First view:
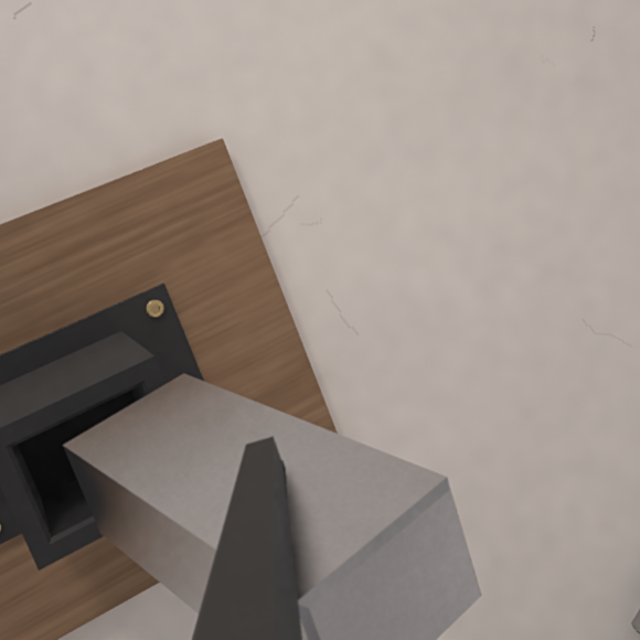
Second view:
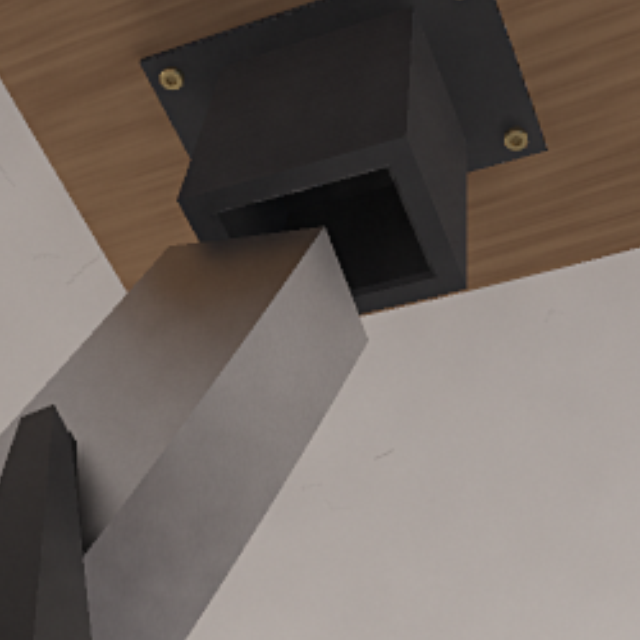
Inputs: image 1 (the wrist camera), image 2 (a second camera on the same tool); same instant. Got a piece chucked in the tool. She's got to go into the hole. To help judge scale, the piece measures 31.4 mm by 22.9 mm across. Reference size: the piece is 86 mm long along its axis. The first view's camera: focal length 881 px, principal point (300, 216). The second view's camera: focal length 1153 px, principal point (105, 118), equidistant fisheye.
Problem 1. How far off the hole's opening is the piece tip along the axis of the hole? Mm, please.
8 mm
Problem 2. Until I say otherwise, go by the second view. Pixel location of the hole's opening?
(323, 245)
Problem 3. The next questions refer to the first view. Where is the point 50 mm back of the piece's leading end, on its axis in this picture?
(264, 521)
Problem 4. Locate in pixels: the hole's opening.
(97, 460)
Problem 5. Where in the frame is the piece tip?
(140, 449)
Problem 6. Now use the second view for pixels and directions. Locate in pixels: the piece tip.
(270, 288)
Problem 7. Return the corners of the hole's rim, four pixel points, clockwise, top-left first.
(215, 216), (386, 170), (430, 274), (266, 312)
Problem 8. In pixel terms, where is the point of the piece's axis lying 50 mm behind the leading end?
(127, 481)
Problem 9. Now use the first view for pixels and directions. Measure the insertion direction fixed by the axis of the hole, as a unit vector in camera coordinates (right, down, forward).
[-0.35, 0.00, 0.93]
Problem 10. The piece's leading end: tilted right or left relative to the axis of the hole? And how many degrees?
left, 16°
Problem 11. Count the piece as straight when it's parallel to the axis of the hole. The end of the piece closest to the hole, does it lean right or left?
It leans left.
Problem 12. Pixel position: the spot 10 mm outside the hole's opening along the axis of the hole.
(104, 472)
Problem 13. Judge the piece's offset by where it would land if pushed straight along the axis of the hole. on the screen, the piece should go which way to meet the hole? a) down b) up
a
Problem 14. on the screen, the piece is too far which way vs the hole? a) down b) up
b
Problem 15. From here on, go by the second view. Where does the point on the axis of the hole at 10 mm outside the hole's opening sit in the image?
(317, 282)
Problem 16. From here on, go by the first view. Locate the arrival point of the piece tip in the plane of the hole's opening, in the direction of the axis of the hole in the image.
(134, 441)
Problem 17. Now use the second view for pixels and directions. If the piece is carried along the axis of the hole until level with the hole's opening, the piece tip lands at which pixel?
(276, 259)
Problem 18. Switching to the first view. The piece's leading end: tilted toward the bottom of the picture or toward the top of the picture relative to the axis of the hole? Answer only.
up
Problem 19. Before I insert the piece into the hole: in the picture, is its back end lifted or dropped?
Dropped
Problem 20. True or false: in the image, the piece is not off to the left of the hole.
True
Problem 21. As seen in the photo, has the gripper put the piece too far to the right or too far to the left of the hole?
It has put it too far to the right.
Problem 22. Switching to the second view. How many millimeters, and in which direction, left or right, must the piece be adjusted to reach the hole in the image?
8 mm, right
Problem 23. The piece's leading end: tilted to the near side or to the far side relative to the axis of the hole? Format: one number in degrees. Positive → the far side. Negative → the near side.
0
